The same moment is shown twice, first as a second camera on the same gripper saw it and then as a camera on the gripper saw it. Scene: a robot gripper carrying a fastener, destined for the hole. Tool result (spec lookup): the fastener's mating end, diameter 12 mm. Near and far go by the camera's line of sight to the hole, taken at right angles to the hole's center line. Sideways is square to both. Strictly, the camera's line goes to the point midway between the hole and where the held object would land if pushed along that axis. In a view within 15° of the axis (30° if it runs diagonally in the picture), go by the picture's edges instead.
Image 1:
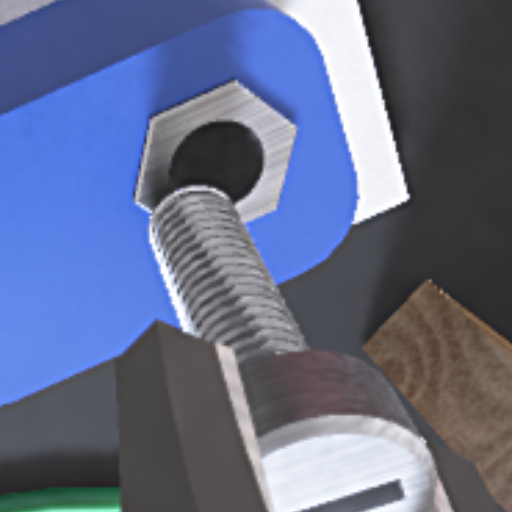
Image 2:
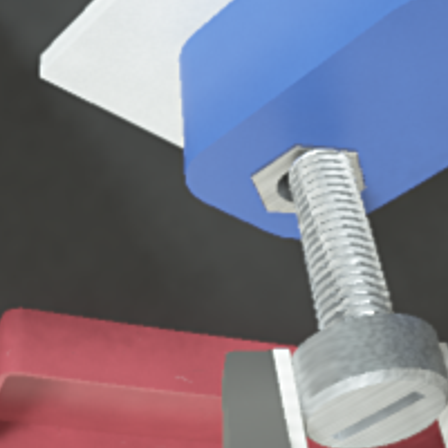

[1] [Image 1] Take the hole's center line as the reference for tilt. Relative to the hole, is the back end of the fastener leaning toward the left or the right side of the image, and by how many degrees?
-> Toward the left side, 8 degrees

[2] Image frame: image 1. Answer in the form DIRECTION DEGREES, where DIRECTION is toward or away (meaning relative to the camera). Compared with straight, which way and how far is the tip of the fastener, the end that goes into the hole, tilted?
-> toward 2

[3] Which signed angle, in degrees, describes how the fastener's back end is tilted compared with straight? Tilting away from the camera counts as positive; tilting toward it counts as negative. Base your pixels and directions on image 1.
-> +2°

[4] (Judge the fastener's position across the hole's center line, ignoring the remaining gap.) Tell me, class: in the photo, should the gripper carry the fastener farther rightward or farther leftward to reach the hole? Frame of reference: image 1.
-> It should carry it farther rightward.

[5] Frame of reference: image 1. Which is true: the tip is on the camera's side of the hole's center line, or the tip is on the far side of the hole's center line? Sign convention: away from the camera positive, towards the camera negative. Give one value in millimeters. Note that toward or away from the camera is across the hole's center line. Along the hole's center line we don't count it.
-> 3
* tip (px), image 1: [191, 221]
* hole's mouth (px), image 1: [217, 166]
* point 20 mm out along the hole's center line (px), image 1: [280, 235]
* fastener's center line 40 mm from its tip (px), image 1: [289, 441]
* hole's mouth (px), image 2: [310, 184]
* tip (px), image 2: [319, 170]
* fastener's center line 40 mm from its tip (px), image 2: [364, 360]
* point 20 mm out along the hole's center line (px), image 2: [324, 277]
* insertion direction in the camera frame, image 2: [0.00, -0.82, 0.57]
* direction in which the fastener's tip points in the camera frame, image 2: [-0.02, -0.73, 0.69]
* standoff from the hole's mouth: 2 mm
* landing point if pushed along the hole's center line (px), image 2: [317, 160]
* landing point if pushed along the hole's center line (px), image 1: [185, 213]

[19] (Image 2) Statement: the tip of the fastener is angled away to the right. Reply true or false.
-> false
